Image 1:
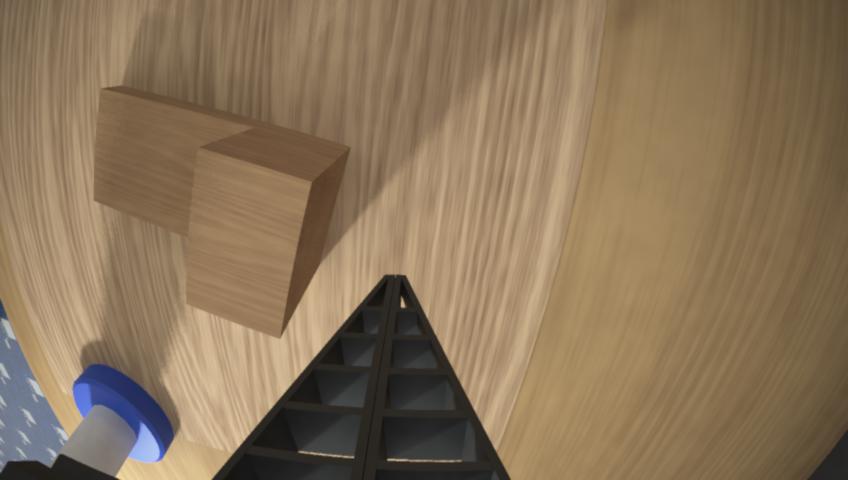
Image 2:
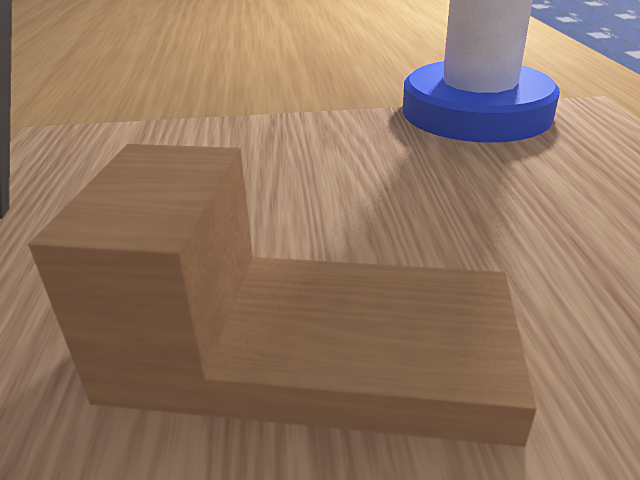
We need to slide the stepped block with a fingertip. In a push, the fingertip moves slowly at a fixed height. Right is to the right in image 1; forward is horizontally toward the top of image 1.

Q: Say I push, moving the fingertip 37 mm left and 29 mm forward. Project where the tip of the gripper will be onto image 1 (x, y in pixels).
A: (276, 197)

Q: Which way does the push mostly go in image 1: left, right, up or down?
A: left

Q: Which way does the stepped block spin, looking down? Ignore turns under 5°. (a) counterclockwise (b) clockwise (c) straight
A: a
